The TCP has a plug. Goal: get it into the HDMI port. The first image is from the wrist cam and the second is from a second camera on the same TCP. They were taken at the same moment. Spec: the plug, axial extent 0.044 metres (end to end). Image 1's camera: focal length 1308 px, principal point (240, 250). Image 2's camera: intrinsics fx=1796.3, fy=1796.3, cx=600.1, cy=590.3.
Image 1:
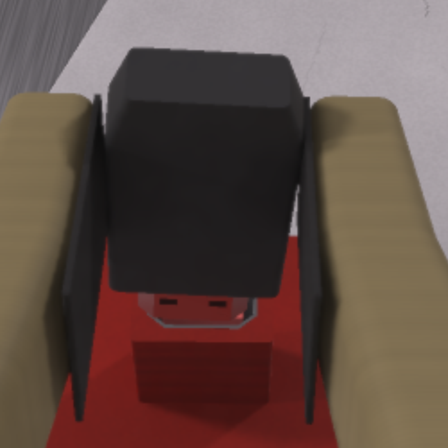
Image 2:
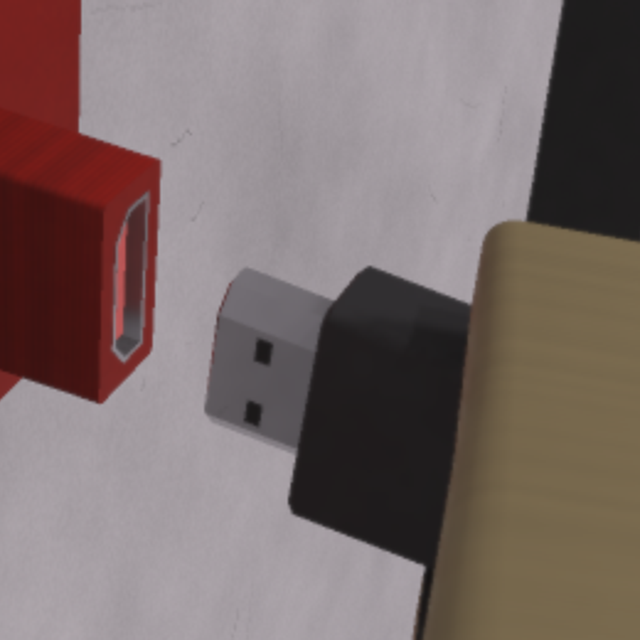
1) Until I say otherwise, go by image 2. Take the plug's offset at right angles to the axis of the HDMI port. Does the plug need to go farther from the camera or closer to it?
Farther from the camera, by 5.6 mm.
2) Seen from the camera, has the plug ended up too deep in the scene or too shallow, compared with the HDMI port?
Too shallow
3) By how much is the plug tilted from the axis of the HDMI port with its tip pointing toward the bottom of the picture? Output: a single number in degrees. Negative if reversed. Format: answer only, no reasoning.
-3
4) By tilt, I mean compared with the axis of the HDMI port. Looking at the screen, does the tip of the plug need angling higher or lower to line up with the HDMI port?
Lower
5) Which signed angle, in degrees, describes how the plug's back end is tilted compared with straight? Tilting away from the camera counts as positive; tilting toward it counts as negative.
+2°
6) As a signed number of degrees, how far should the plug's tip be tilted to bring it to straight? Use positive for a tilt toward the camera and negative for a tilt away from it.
-2°
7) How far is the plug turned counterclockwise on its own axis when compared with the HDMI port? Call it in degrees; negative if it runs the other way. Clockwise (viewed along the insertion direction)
0
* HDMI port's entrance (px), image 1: (202, 310)
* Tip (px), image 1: (192, 305)
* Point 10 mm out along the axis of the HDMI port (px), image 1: (201, 270)
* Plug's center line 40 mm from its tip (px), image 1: (206, 100)
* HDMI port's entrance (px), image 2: (129, 283)
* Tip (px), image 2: (221, 350)
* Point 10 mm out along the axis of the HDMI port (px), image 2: (238, 320)
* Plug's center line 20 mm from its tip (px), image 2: (449, 439)
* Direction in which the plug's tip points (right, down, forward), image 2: [-0.93, -0.36, 0.04]
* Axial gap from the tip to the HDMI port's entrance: 11.2 mm
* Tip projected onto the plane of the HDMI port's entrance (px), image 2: (94, 308)
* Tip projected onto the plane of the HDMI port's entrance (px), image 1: (194, 349)
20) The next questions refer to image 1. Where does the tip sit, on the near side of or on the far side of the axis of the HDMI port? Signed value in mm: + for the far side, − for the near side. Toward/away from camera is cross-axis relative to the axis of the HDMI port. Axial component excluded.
-6.1
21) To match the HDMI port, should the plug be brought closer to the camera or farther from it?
Farther
